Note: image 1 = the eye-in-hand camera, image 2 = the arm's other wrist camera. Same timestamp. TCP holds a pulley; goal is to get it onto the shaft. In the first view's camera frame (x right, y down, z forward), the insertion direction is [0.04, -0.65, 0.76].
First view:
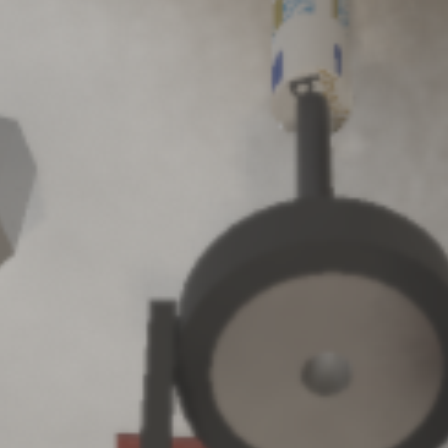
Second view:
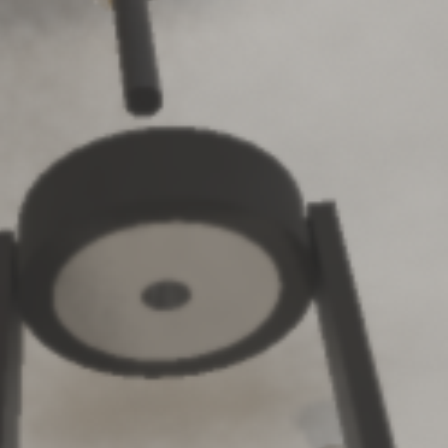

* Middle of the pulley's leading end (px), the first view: (320,322)
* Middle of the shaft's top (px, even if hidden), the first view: (315,230)
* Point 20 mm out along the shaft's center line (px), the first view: (318,324)
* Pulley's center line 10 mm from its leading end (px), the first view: (325,367)
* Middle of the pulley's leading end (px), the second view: (159,221)
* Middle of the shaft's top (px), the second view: (143,102)
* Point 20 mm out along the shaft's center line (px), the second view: (156,195)
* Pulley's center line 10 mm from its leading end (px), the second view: (165,285)
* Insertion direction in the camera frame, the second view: [-0.03, -0.66, 0.75]
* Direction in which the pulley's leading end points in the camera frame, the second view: [-0.02, -0.77, 0.64]
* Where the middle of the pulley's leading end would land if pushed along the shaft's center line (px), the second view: (144,115)
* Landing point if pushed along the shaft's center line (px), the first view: (317,216)
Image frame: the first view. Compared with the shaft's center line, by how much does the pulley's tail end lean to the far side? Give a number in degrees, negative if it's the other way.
-8.6
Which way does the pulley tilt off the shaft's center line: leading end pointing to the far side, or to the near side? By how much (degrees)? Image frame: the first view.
Far side, 8.6°
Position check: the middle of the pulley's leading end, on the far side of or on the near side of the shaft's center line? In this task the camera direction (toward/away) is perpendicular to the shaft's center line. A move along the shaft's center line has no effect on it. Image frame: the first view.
Near side
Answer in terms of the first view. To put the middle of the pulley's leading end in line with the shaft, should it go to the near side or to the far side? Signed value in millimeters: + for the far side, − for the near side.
2.3
